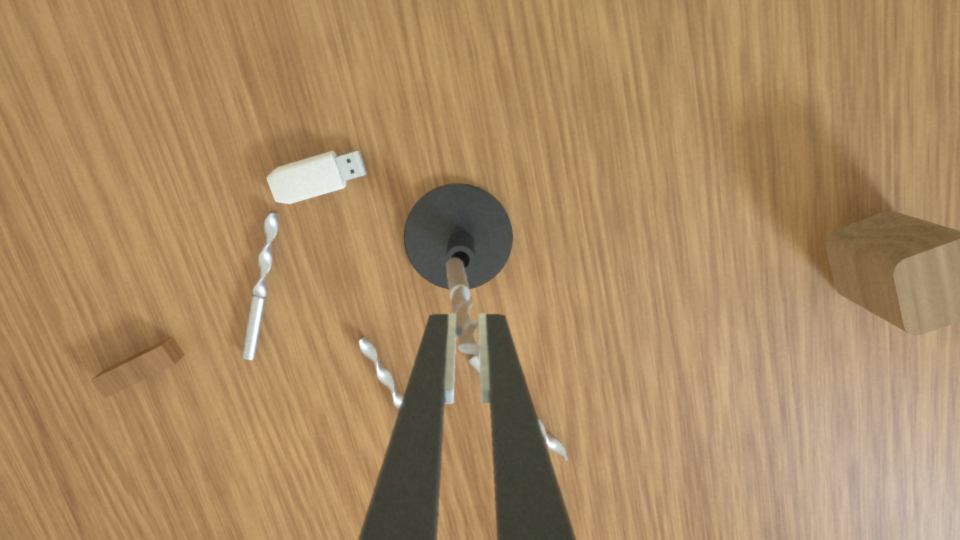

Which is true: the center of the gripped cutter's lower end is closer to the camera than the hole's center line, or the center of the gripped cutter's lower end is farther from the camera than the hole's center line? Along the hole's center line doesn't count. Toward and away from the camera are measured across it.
closer
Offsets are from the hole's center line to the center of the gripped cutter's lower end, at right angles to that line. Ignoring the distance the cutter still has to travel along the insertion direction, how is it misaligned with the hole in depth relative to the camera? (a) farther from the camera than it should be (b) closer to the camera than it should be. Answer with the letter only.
b
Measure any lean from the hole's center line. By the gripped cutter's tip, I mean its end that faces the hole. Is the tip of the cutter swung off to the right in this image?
No.
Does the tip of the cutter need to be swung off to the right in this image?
Yes.
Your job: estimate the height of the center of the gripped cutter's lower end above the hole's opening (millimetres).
25.5 mm
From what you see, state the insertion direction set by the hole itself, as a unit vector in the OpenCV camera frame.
[0.00, -0.30, 0.95]
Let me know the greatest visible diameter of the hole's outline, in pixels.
19 px
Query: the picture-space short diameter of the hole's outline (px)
18 px
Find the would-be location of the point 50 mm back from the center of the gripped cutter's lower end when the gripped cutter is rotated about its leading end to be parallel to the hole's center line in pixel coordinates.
[450, 308]
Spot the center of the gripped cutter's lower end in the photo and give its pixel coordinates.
[454, 265]
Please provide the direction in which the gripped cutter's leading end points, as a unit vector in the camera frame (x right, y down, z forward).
[-0.08, -0.29, 0.95]
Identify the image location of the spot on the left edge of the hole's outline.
[450, 259]
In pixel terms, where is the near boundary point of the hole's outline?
[461, 251]
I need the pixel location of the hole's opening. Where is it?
[460, 260]
